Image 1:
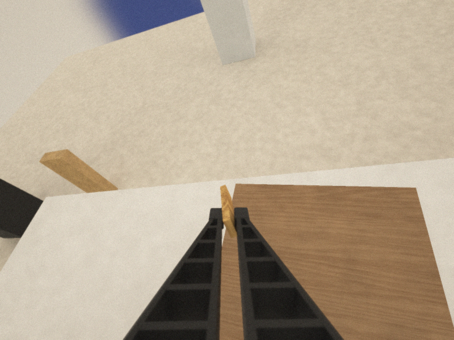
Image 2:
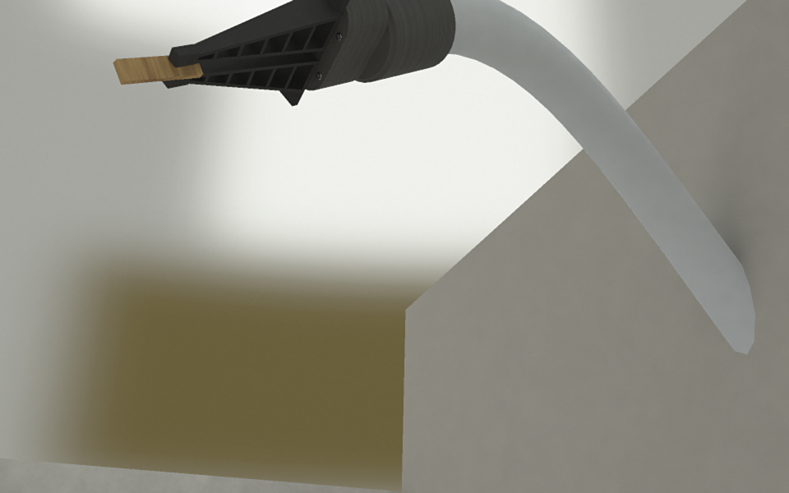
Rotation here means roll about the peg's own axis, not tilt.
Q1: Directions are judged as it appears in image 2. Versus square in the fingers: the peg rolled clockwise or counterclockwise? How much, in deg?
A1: Clockwise, 21 degrees

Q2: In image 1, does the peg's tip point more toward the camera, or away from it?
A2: Away

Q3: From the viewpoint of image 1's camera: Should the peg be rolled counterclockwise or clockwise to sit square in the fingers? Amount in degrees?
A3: Clockwise, 21 degrees

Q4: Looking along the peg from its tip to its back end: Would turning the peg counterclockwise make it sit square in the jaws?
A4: Yes
